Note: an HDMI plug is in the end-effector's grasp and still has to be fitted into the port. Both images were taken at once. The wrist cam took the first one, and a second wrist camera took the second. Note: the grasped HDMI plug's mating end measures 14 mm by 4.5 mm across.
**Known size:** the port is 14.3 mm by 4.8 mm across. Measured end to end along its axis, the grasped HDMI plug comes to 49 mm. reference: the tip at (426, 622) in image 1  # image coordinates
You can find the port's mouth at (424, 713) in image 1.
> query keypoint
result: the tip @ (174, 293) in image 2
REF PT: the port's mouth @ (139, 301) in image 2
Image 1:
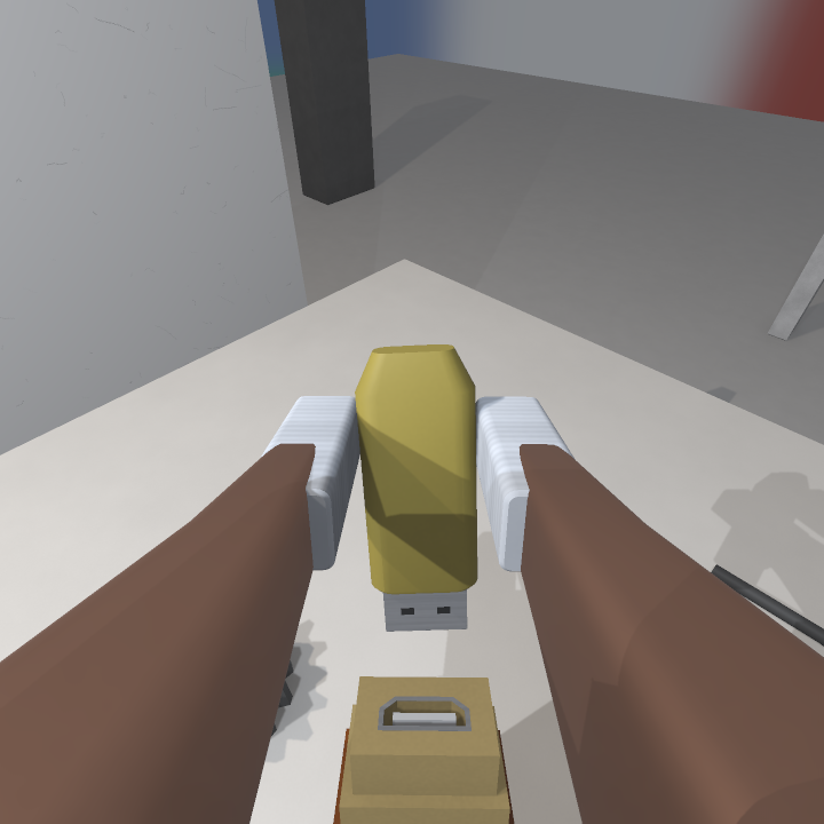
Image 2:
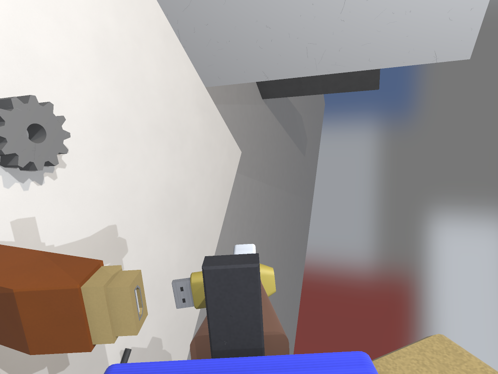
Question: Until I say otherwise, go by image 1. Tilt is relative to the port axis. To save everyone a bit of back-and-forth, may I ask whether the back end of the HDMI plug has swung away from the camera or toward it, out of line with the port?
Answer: Away

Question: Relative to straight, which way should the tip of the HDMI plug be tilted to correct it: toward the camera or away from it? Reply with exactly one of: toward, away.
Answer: away

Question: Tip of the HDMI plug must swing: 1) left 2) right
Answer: 1

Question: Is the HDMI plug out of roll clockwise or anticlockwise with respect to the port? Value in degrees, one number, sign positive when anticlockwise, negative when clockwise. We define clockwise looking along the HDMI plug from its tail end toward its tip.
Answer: 0

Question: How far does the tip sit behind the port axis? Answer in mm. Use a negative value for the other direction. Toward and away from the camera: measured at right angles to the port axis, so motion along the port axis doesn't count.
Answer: 5.6

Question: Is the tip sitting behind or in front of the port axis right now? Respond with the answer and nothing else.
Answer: behind
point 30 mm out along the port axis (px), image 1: (425, 575)
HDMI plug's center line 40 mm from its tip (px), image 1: (415, 405)
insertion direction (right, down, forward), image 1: [0.00, 0.93, 0.37]
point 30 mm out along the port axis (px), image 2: (203, 297)
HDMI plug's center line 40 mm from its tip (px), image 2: (256, 282)
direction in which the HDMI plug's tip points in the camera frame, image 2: [-0.99, 0.12, -0.04]
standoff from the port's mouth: 15.2 mm
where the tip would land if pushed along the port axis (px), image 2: (143, 295)
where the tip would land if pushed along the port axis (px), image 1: (425, 685)
